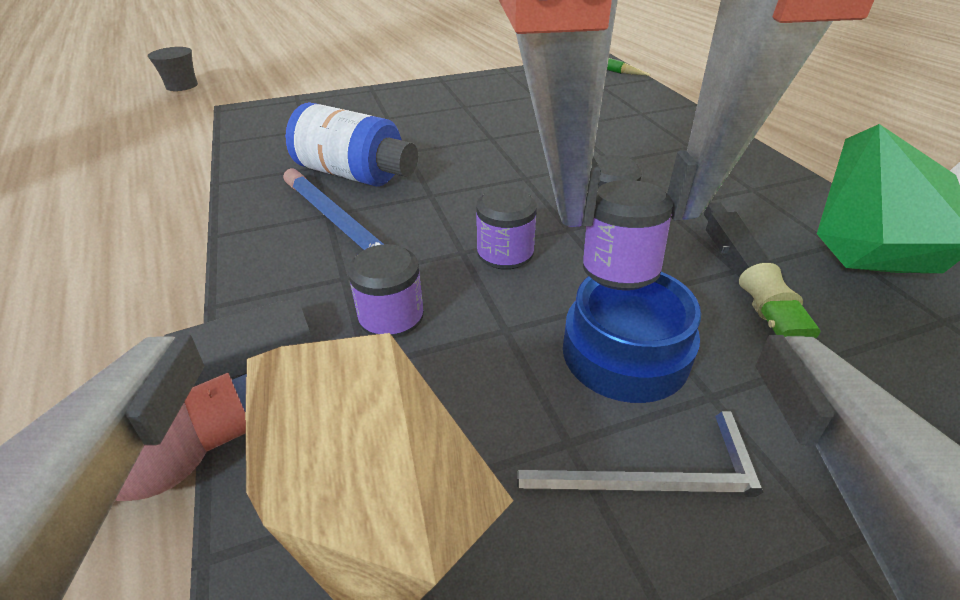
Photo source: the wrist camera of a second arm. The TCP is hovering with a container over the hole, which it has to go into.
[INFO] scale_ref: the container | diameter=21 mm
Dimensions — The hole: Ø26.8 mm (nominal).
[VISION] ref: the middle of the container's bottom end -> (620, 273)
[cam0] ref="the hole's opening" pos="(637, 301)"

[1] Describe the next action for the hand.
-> Tilt the container's top 4° to the right and 7° toward the viewer, pivoting on its leading end. Shift the container 6 mm to the right and 3 mm toward the viewer. Then push it straight in.
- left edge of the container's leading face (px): (590, 269)
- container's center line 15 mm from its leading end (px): (627, 225)
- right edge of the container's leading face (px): (651, 278)
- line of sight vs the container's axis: 60°
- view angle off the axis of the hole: 50°
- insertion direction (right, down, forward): [0.01, 0.75, 0.66]
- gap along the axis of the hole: 6 mm
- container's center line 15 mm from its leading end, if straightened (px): (629, 229)
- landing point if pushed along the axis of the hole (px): (617, 290)
